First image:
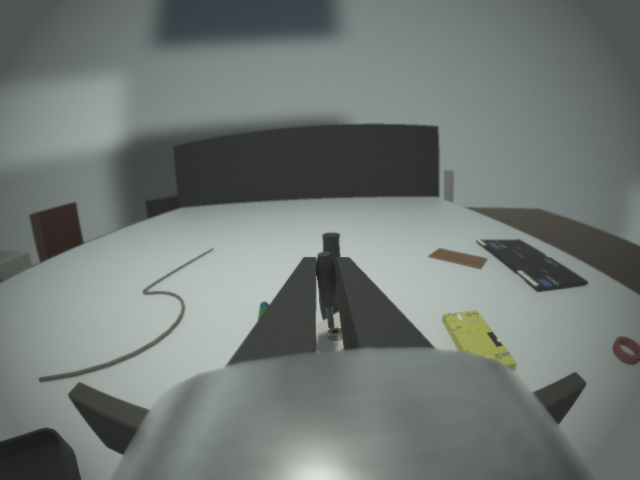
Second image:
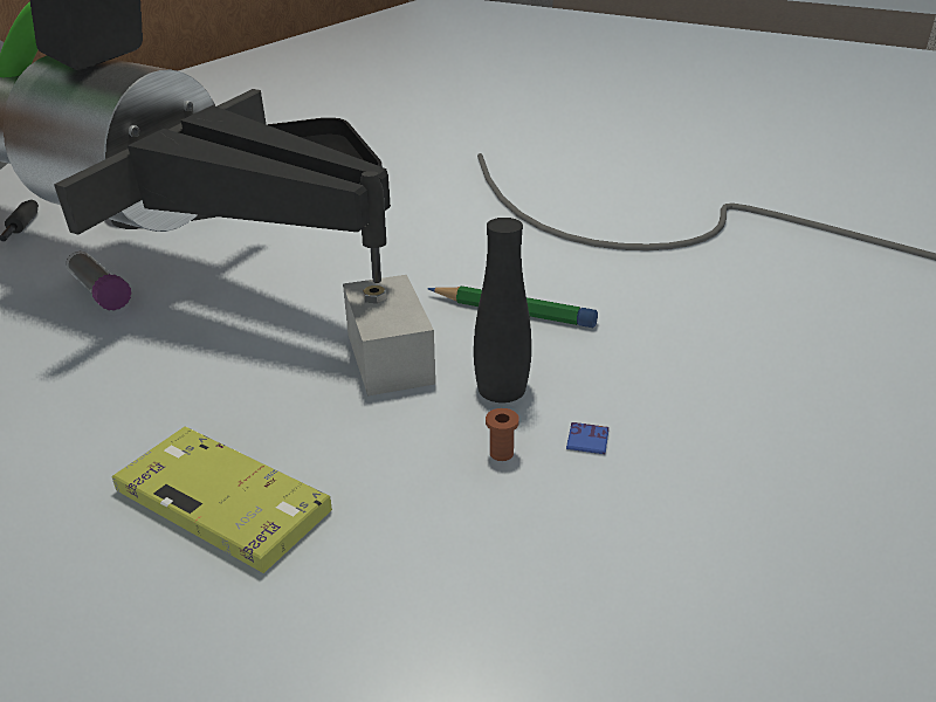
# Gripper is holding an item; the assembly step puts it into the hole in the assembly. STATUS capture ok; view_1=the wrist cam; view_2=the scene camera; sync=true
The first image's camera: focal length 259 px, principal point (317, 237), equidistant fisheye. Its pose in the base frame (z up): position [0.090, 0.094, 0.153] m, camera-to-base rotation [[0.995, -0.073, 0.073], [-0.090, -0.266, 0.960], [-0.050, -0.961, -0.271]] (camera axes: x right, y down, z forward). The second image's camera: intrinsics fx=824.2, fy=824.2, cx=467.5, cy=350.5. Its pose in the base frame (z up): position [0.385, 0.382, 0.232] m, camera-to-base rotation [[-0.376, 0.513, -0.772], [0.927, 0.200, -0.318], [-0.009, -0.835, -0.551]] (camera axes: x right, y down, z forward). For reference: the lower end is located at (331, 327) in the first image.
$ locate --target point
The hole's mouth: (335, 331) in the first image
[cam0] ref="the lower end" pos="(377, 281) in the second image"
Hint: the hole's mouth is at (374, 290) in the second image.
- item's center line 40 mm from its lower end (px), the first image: (325, 268)
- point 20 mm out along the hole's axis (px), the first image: (334, 304)
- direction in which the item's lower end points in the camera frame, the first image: [0.10, 0.95, 0.29]
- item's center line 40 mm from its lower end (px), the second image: (371, 194)
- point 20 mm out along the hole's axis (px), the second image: (370, 249)
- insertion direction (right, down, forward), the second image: [0.01, 0.83, 0.55]
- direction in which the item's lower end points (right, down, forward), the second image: [0.01, 0.87, 0.50]
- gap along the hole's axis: 3 mm
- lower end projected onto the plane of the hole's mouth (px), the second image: (377, 288)
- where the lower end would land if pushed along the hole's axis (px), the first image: (331, 331)

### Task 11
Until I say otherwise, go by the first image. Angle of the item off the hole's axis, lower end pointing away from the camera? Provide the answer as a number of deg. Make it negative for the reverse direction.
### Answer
2

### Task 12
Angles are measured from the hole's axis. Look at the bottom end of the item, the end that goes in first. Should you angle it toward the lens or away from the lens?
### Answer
toward

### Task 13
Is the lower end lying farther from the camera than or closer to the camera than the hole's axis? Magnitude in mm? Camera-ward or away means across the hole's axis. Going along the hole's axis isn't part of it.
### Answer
0 mm

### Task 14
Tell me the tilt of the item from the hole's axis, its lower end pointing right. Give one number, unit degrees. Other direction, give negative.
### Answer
3
